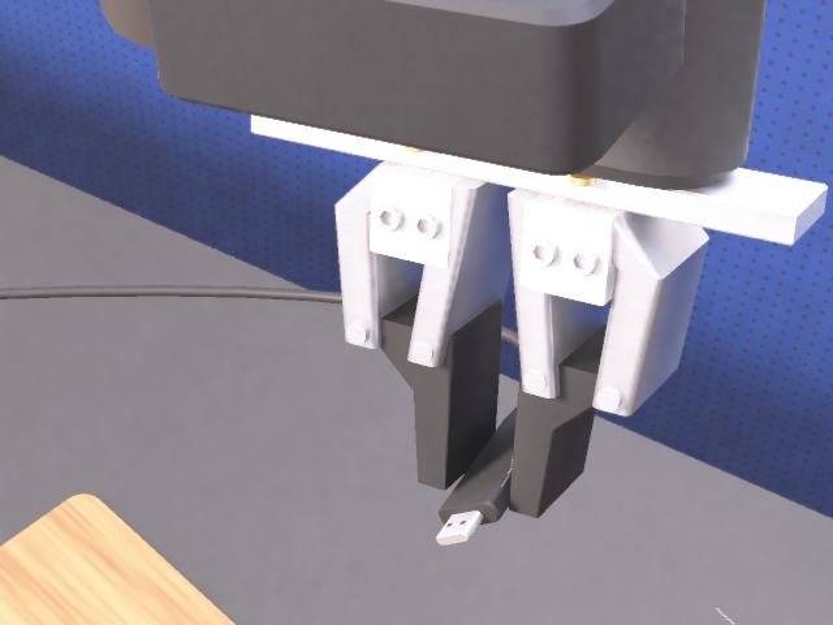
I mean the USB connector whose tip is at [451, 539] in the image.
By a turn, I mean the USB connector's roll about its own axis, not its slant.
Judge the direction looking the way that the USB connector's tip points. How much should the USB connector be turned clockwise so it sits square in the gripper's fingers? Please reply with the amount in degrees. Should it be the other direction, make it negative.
-30.2
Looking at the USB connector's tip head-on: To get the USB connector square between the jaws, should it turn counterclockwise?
No
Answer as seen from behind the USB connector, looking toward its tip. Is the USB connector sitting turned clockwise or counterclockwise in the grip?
Clockwise
